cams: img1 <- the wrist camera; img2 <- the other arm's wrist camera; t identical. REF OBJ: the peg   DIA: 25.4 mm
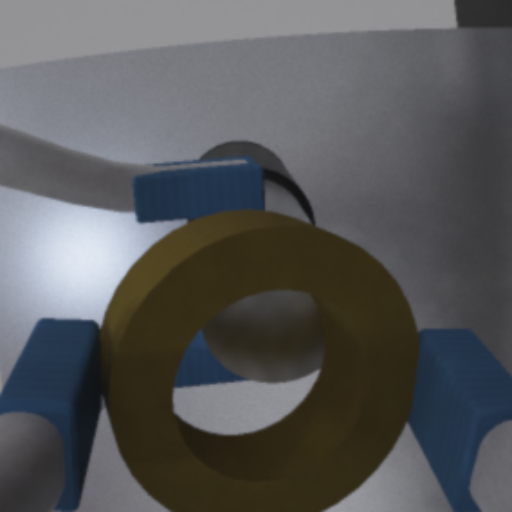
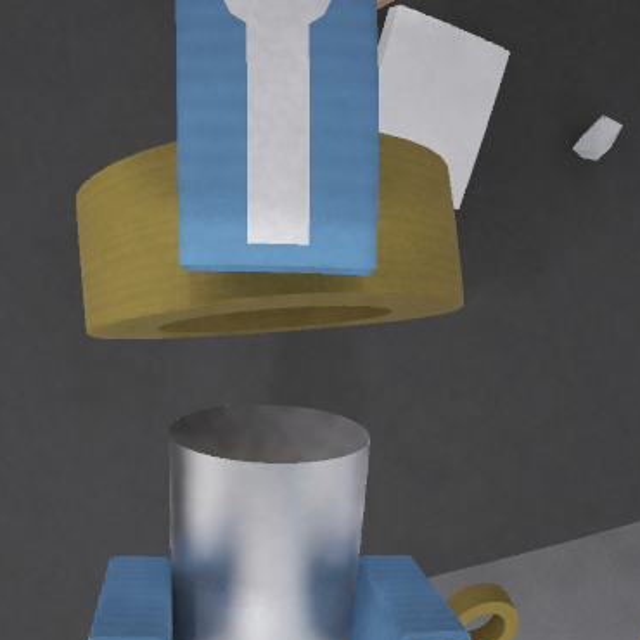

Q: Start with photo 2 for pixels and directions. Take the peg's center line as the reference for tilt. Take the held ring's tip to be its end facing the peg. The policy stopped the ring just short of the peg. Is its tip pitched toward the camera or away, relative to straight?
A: Its tip is pitched toward the camera.
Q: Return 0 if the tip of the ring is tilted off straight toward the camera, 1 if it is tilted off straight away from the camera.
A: 0
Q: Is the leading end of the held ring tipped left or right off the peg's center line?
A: right
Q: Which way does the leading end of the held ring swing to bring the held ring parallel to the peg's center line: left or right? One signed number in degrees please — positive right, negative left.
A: -6
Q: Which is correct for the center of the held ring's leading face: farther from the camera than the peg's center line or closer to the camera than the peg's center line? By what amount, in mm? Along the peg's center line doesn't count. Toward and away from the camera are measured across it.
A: closer, 7 mm
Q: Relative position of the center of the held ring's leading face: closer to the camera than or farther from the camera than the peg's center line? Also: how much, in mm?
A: closer, 7 mm
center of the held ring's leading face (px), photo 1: (241, 352)
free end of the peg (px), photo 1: (277, 314)
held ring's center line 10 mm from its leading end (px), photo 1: (263, 377)
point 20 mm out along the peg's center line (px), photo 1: (293, 367)
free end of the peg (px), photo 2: (269, 429)
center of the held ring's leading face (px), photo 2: (275, 319)
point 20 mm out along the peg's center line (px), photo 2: (272, 270)
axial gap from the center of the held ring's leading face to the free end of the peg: 15 mm
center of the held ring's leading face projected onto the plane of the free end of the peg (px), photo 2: (271, 446)
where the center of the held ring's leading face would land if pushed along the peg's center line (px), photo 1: (235, 314)
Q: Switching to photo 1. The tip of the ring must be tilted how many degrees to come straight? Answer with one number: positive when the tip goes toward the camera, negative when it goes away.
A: +2°
